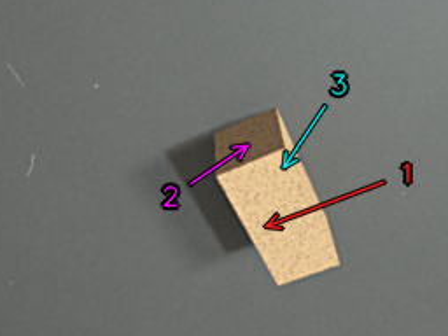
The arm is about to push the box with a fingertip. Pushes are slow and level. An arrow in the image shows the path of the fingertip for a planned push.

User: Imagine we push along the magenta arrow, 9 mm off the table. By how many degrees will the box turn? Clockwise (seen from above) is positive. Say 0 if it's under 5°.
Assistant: 30
